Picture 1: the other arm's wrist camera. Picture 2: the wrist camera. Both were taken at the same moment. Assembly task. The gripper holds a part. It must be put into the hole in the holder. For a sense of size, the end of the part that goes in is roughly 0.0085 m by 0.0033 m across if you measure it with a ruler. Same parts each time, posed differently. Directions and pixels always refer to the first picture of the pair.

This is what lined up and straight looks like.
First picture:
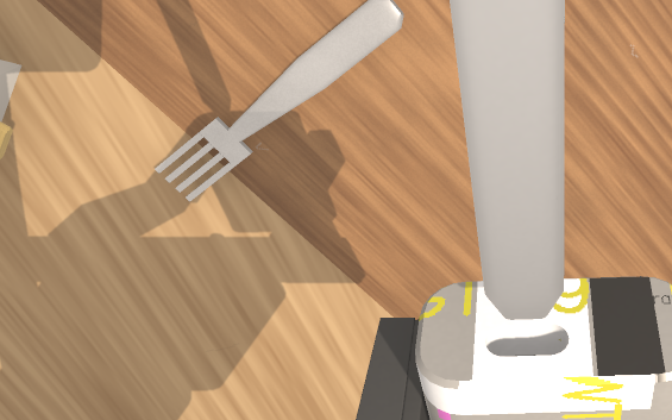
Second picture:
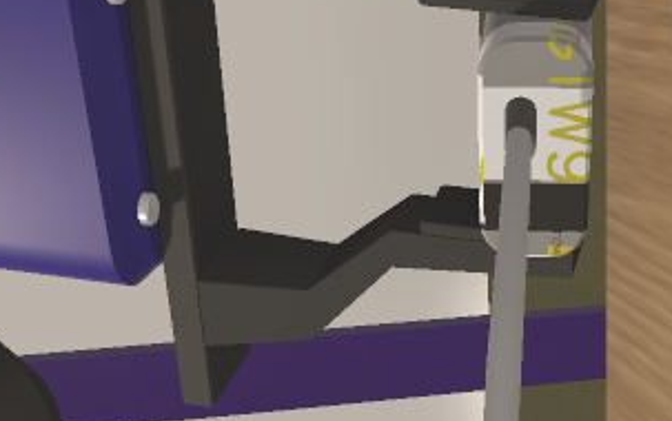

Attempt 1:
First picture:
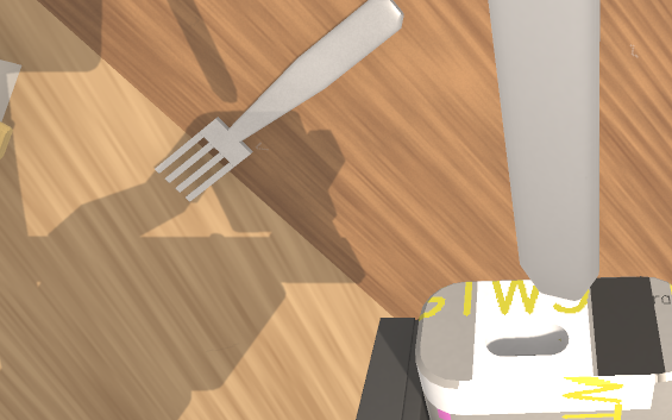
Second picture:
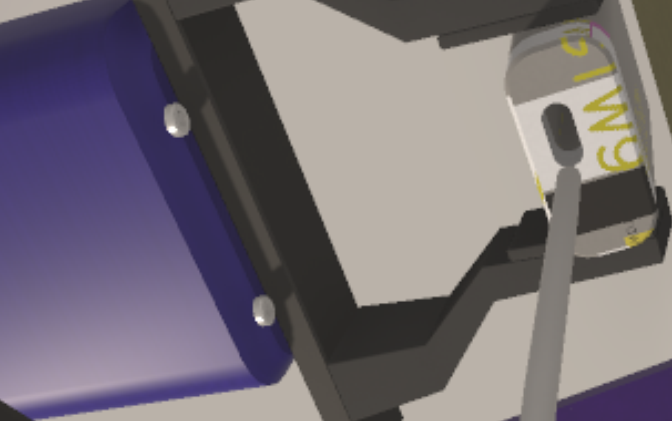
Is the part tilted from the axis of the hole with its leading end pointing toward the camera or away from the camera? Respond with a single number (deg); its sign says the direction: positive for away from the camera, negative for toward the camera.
1

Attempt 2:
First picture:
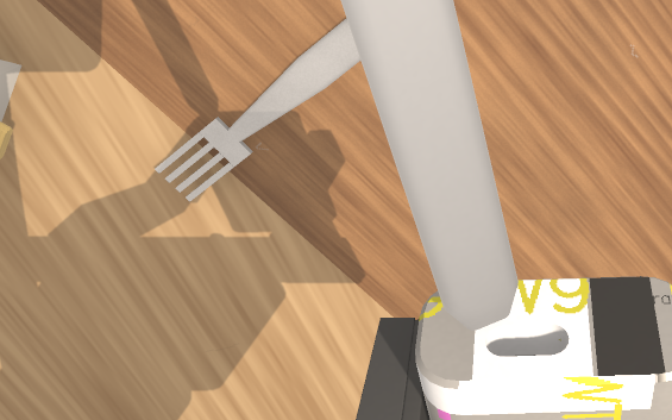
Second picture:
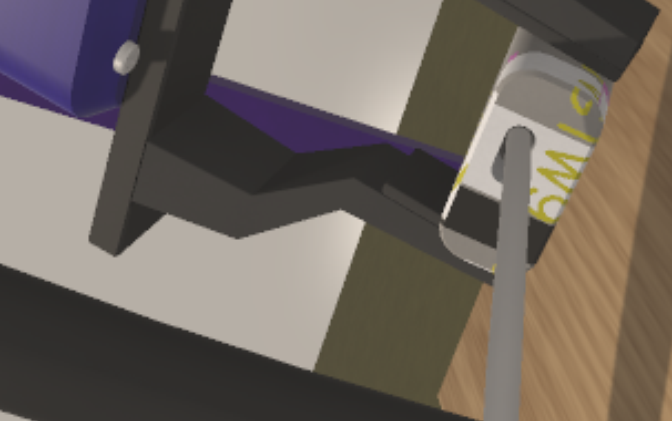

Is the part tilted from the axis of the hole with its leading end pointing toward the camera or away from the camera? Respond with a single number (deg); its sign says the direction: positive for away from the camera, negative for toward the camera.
-6

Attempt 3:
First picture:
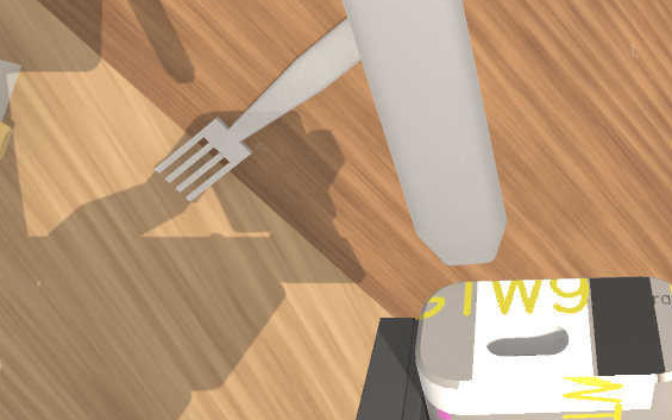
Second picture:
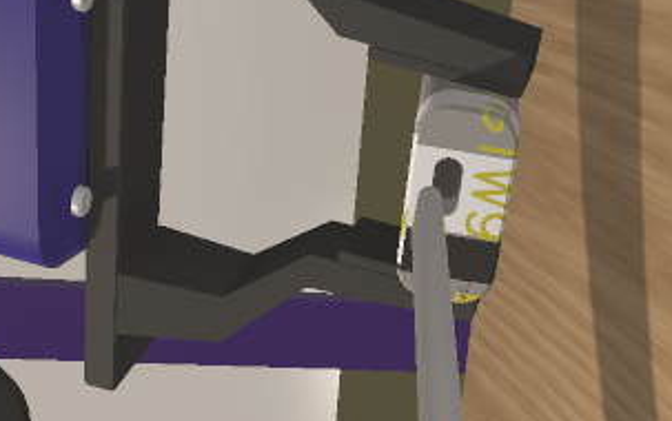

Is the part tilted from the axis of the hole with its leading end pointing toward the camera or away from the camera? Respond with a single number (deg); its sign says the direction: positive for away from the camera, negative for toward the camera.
-5

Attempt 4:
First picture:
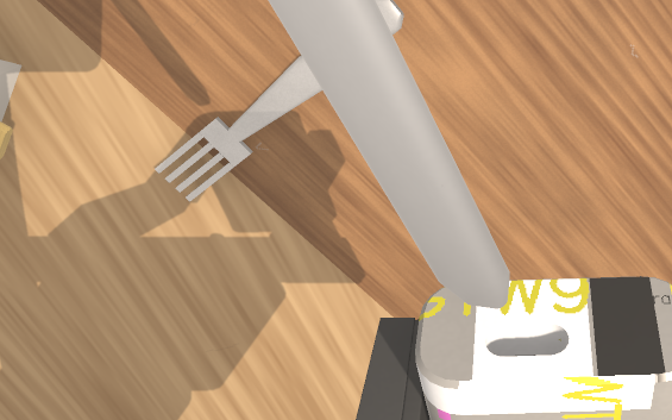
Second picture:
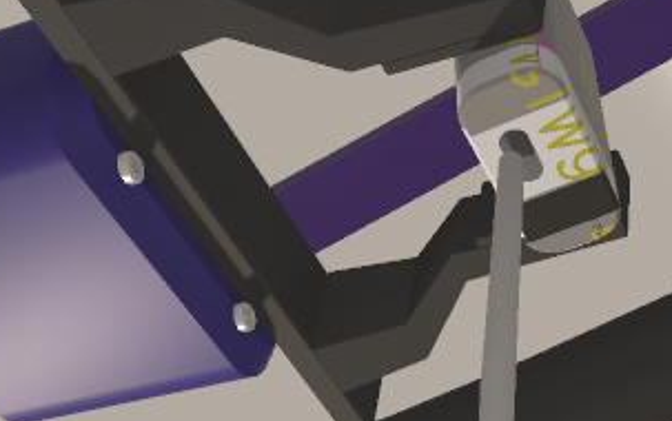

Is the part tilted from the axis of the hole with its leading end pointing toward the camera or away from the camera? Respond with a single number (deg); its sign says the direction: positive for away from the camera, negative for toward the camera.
-3

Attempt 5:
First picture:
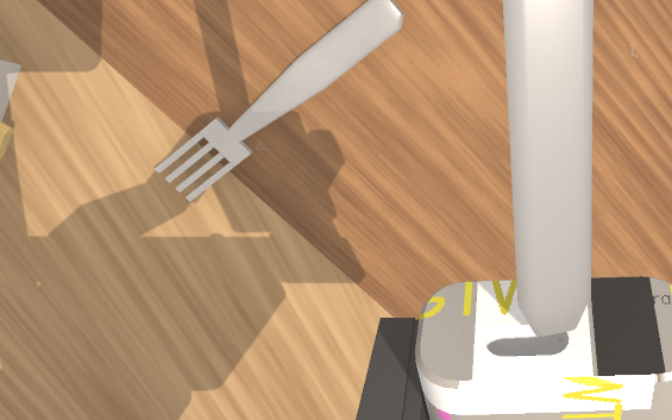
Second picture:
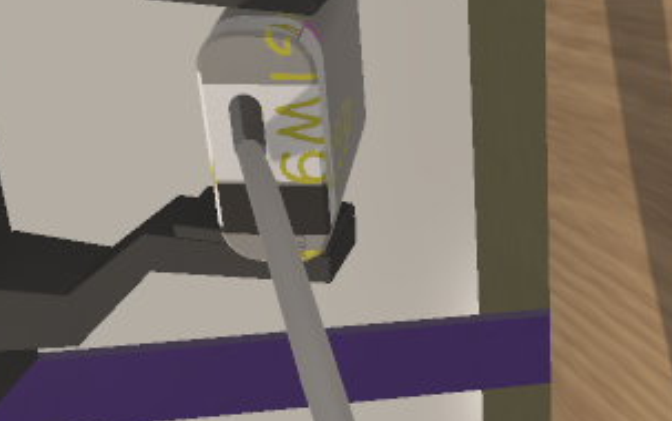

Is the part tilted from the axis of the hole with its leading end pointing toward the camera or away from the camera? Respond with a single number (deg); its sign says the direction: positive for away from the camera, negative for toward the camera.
-17
